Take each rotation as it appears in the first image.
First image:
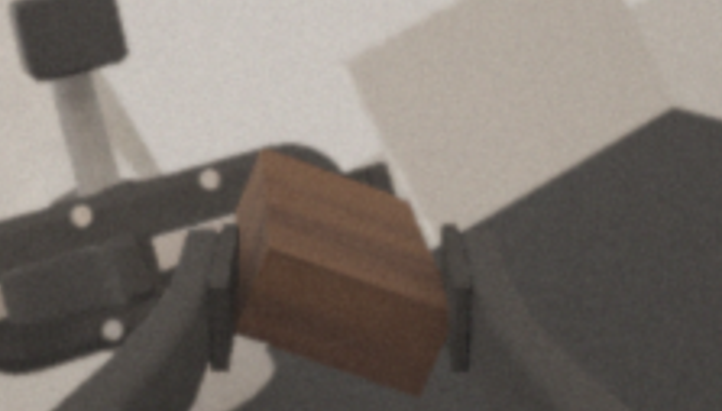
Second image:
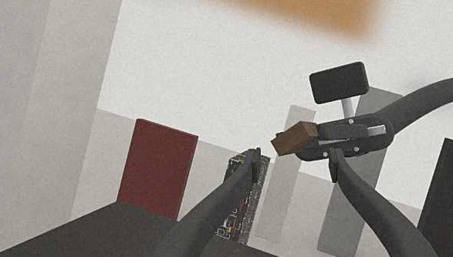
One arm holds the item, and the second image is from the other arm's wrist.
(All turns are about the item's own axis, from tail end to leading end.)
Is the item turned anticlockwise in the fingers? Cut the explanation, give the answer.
no

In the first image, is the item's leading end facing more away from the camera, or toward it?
away

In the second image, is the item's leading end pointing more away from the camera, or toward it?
toward
